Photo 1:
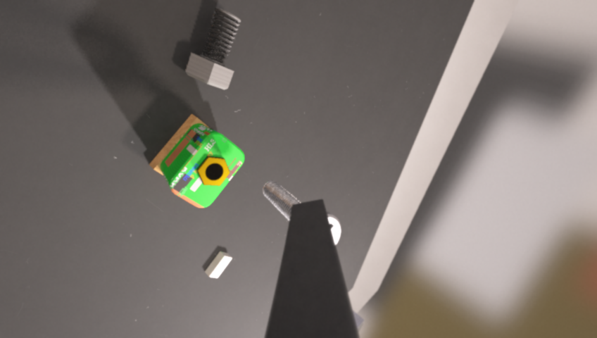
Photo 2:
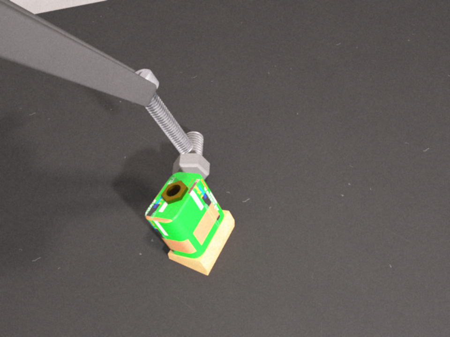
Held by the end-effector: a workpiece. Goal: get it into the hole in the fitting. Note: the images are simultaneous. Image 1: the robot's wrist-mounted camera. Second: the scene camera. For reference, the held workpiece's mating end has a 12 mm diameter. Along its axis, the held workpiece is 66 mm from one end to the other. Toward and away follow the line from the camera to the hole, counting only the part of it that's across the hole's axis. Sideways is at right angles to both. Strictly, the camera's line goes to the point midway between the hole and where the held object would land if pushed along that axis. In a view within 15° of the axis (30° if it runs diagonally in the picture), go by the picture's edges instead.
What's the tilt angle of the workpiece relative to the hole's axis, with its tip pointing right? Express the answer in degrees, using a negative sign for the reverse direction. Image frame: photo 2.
+5

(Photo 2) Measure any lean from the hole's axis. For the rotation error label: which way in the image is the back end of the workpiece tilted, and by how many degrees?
Left, 5°

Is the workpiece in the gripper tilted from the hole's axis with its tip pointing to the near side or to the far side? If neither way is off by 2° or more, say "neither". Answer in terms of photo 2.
neither

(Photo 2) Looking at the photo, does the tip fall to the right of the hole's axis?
yes

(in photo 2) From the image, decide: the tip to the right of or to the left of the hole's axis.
right
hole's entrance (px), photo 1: (214, 171)
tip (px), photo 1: (270, 188)
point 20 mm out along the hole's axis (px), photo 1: (223, 180)
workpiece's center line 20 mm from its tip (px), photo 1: (282, 200)
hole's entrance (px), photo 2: (173, 190)
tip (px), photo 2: (186, 148)
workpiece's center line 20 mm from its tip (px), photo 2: (172, 129)
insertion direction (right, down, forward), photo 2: [0.38, 0.70, 0.60]
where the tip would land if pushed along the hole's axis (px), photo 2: (205, 179)
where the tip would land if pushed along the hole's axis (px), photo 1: (250, 174)
